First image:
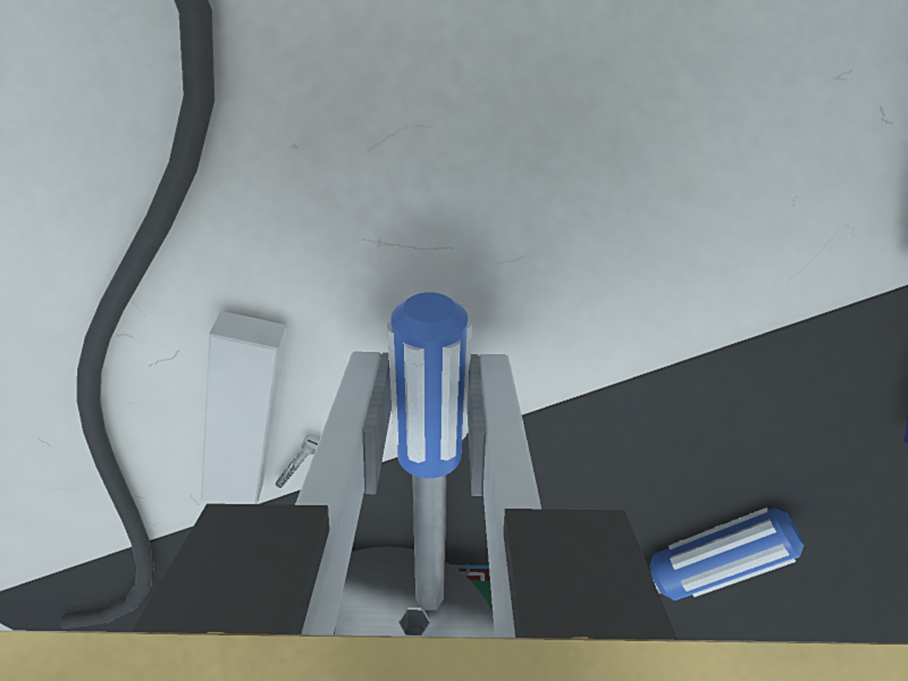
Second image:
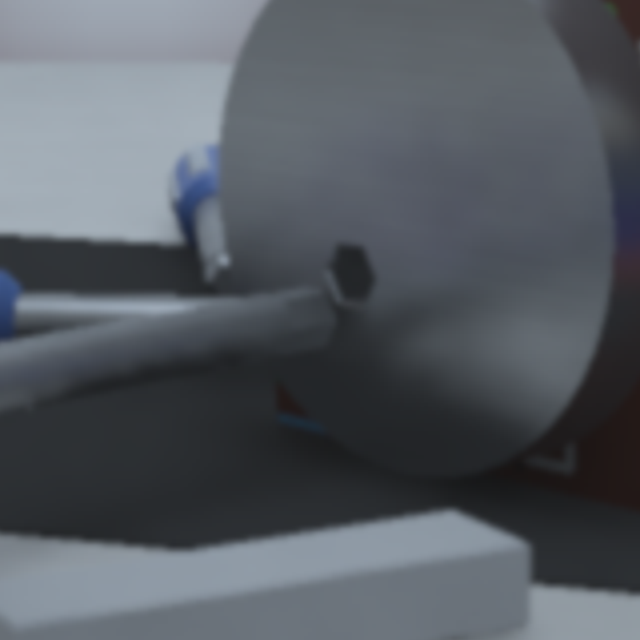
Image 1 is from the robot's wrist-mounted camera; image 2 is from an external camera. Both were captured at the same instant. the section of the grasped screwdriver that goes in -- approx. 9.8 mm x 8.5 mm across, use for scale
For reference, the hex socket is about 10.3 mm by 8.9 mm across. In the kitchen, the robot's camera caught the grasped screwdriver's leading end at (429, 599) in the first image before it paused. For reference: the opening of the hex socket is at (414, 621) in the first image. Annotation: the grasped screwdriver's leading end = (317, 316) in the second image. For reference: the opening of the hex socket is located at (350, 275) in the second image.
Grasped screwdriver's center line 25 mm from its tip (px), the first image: (429, 559)
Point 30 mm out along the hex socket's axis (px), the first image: (412, 574)
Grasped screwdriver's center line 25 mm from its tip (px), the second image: (199, 339)
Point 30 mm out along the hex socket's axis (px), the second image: (207, 301)
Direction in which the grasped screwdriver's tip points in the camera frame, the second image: [0.75, -0.08, 0.66]
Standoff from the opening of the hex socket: 2.3 mm
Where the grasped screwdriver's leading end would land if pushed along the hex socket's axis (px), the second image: (327, 314)
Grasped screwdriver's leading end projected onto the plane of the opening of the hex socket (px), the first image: (429, 602)
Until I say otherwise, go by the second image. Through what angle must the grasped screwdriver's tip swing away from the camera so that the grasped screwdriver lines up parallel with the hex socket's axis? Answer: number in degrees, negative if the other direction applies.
0
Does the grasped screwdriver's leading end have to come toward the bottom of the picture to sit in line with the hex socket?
No
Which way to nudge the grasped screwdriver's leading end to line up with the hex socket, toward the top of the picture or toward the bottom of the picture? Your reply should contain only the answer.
Up
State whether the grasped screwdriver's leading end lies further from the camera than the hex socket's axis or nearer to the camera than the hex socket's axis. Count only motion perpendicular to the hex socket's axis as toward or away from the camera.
Further
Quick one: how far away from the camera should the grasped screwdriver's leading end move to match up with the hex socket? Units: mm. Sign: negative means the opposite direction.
-6.7
